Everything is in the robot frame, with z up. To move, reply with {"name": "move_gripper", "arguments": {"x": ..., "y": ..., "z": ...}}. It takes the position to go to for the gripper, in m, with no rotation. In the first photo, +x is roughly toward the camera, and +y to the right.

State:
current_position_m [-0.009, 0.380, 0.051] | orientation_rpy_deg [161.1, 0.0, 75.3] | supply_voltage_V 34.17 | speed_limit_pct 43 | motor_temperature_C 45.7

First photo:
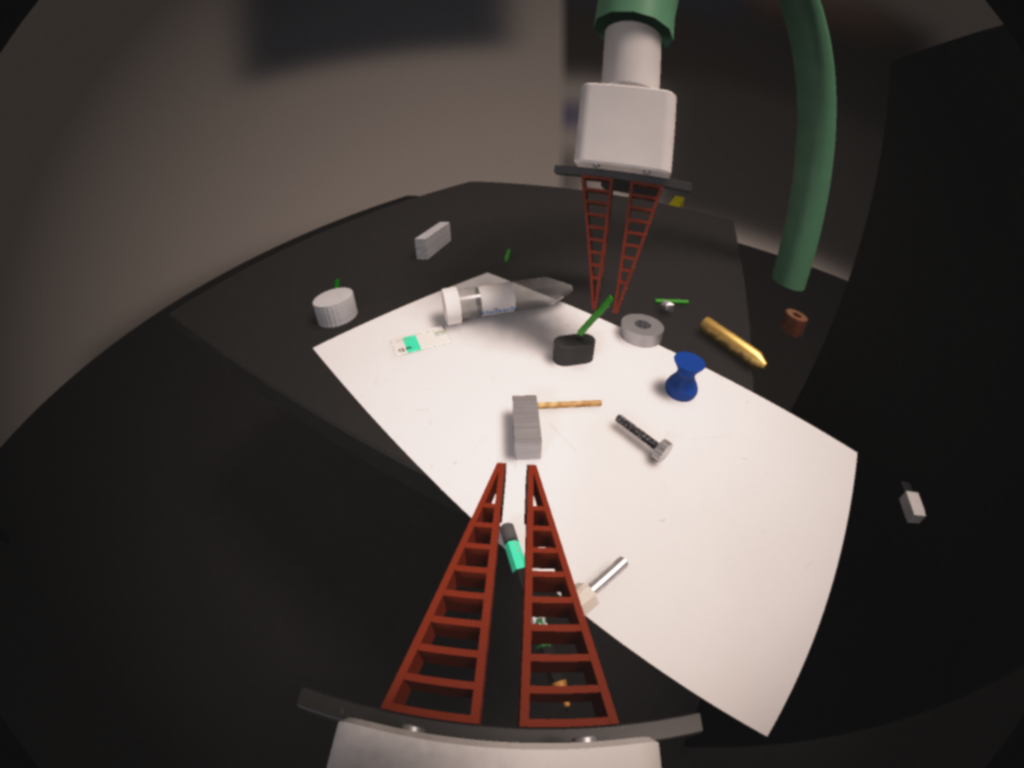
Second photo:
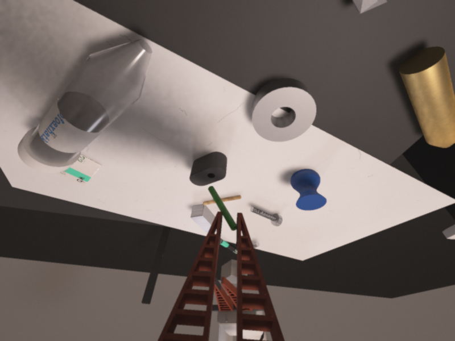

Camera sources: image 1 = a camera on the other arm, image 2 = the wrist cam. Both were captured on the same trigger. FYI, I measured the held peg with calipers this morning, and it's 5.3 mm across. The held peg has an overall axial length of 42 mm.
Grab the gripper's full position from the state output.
[-0.009, 0.380, 0.051]
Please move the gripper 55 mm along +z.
{"name": "move_gripper", "arguments": {"x": -0.009, "y": 0.380, "z": 0.106}}
